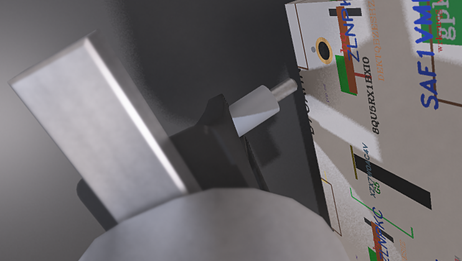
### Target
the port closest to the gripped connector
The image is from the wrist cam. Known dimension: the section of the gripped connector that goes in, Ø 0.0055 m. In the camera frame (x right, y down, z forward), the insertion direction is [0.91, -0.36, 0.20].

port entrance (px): [323, 50]
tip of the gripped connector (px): [294, 82]
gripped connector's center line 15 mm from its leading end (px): [261, 104]
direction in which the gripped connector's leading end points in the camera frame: [0.83, -0.54, 0.13]
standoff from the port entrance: 4 mm
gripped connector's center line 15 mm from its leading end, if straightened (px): [258, 96]
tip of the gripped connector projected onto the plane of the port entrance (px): [302, 79]
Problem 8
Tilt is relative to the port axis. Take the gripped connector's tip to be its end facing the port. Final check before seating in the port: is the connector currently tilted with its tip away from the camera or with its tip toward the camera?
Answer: It is tilted with its tip 3° toward the camera.
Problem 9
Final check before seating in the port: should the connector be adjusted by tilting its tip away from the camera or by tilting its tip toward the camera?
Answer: It should be adjusted by tilting its tip 3° away from the camera.
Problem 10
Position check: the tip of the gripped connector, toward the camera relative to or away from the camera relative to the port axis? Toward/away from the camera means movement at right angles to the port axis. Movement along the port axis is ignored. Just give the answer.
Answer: away
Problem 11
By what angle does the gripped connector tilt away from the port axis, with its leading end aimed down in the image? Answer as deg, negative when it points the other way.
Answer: -11
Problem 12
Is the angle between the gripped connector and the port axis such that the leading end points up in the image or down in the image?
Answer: up
